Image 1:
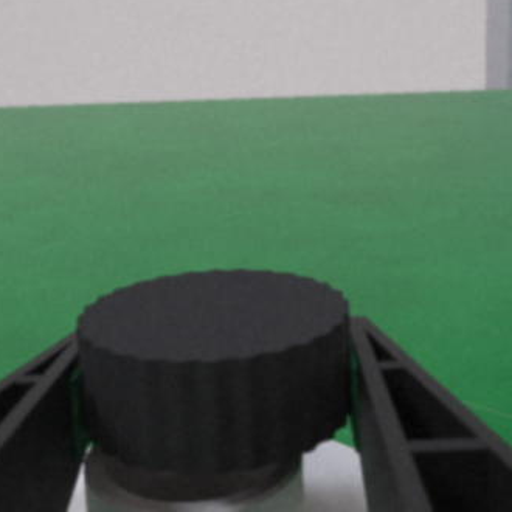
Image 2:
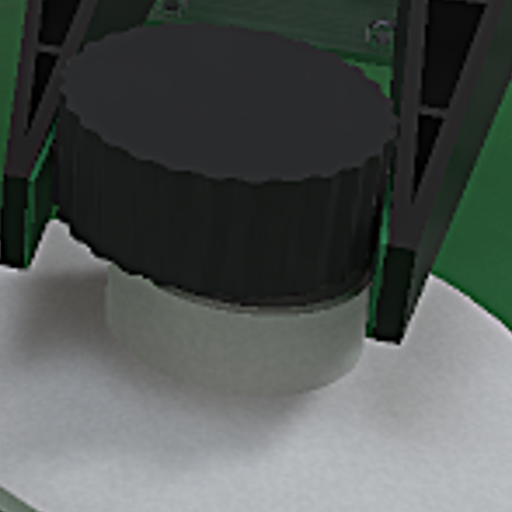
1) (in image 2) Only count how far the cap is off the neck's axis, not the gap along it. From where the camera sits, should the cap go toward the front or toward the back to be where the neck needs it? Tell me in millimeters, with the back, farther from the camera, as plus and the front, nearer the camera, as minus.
+2.1 mm

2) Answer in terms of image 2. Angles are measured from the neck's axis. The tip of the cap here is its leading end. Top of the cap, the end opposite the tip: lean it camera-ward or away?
Away

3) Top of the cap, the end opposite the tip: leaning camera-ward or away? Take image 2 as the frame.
Camera-ward

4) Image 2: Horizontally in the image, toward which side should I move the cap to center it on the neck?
The right.
